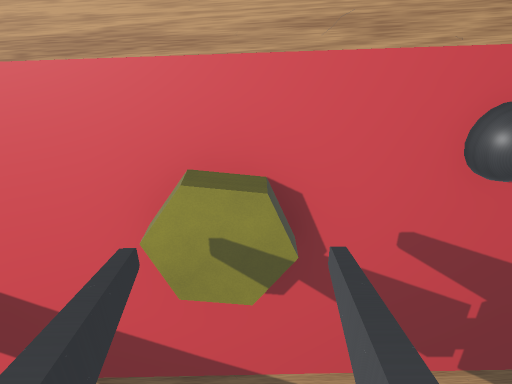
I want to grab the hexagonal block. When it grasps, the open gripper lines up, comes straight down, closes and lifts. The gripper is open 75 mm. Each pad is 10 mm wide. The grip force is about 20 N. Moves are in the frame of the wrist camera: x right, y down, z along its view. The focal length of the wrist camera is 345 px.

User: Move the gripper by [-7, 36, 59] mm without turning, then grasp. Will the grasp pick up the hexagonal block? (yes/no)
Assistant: no

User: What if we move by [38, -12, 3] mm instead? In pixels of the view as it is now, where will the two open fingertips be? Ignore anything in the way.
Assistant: [236, 226] and [422, 224]

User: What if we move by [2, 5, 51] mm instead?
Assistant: [175, 248] and [313, 246]
